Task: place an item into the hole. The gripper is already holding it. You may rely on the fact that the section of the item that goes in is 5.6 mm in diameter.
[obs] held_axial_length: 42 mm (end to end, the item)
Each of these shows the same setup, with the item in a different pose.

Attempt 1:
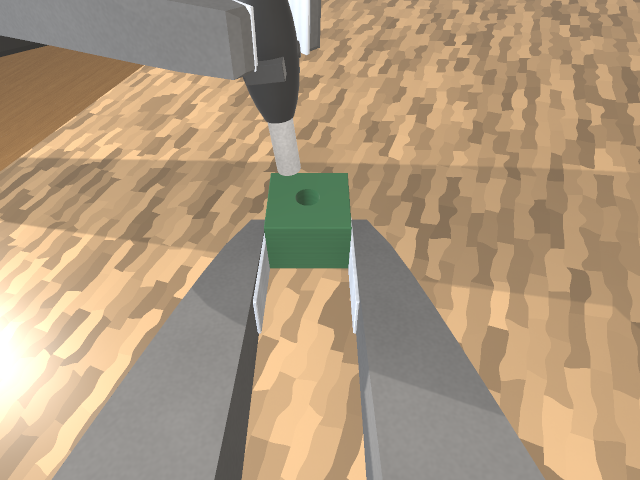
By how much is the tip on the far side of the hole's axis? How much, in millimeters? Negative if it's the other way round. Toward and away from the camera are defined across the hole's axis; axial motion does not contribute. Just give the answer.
-0.5

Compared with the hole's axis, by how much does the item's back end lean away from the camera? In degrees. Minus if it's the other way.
6

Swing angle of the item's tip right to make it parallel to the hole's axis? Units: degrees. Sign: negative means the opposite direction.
-6

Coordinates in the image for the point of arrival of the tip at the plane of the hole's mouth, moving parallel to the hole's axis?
[291, 199]

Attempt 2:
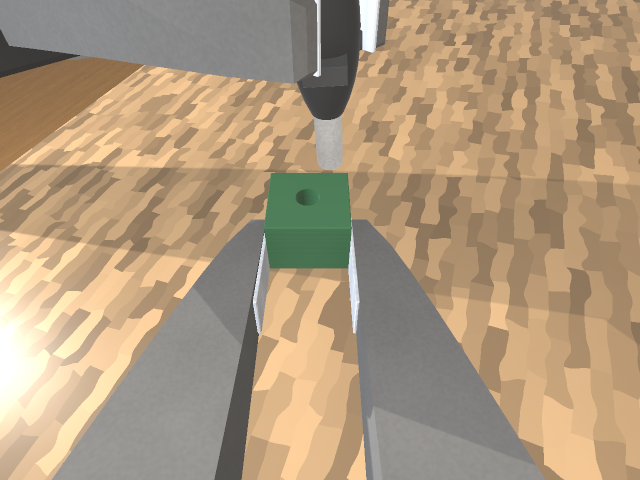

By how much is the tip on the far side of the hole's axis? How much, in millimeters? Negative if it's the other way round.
-5.4

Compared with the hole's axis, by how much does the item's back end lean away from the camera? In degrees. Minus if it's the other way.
-5

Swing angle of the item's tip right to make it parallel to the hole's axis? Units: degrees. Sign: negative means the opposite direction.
-3

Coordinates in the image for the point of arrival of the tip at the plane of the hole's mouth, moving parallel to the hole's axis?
[328, 211]

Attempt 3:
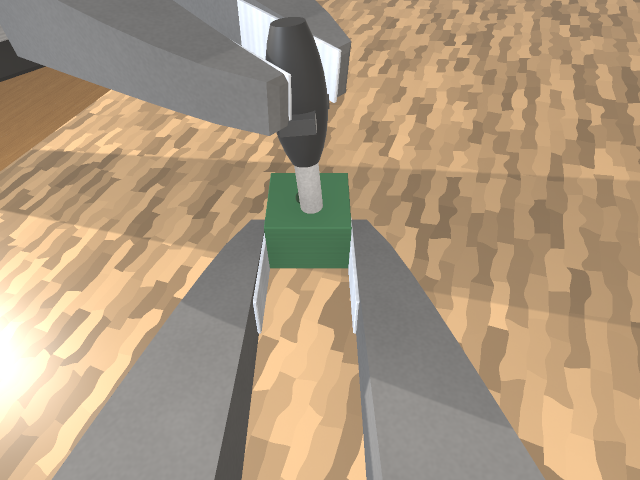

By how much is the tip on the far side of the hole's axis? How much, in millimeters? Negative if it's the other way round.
-4.2

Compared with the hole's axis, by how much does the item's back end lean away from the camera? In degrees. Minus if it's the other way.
6

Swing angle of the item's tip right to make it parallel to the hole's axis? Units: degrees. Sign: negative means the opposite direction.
-5

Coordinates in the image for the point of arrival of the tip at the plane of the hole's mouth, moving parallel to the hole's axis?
[311, 208]

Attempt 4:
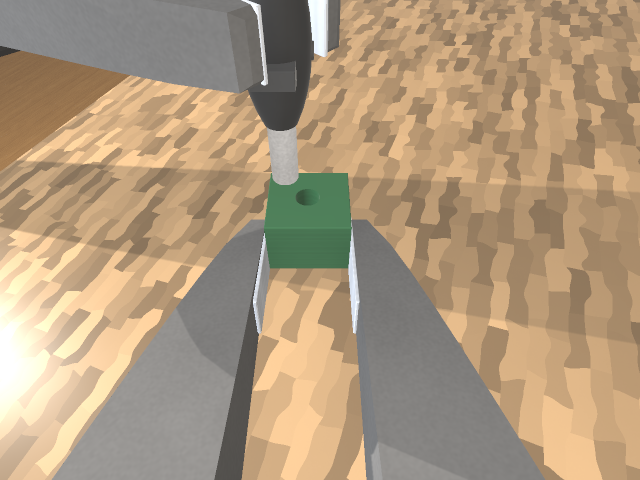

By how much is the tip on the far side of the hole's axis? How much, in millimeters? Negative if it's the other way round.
-9.5

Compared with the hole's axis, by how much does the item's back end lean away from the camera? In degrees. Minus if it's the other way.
0

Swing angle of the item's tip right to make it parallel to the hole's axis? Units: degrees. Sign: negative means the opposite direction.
0

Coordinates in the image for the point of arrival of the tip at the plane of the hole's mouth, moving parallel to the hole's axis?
[289, 224]

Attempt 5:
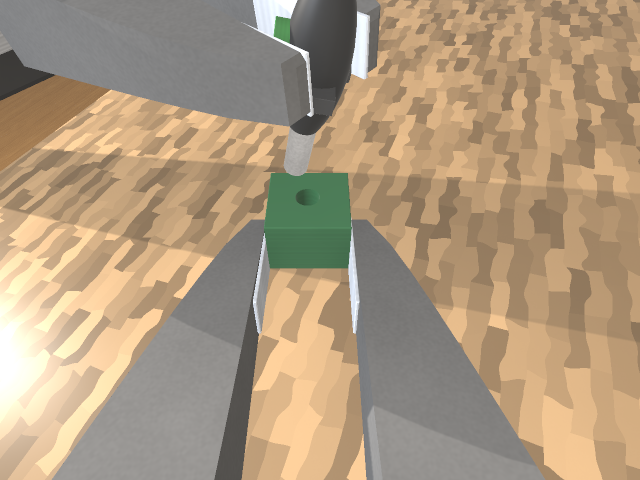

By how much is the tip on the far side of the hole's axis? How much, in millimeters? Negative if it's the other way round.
-1.5

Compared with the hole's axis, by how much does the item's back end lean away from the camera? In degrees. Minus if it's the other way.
-11

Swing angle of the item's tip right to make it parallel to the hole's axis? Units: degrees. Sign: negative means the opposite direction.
10

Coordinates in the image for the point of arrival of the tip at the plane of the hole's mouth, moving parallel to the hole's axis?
[297, 201]

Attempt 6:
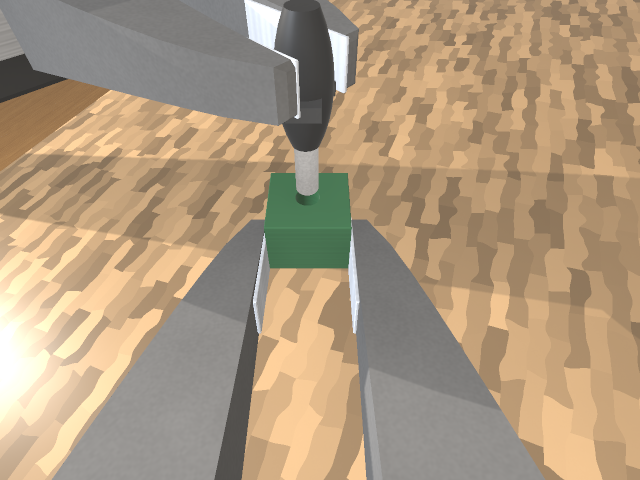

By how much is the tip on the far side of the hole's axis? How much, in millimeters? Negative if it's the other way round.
0.0

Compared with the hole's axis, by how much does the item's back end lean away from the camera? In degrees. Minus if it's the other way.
0

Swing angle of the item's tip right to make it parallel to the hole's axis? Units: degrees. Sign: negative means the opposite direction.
0

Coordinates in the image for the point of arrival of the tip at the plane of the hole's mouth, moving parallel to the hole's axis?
[307, 197]

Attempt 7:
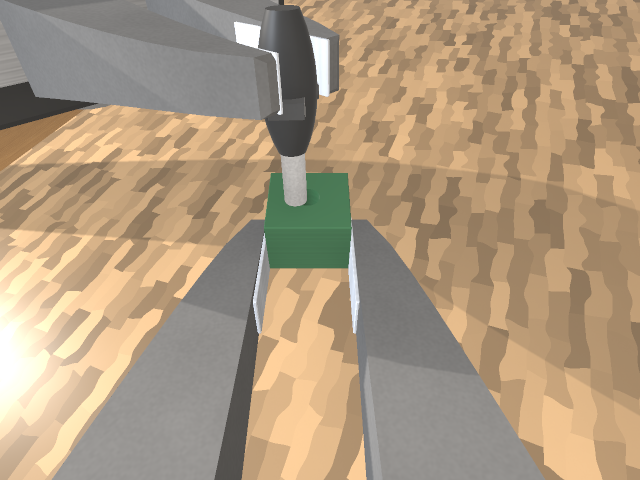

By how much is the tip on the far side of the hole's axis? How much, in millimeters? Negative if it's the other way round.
-3.0

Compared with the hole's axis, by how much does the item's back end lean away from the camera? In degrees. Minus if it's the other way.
10

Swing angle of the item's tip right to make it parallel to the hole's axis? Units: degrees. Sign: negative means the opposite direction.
-1

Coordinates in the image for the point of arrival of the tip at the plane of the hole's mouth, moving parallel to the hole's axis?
[296, 205]
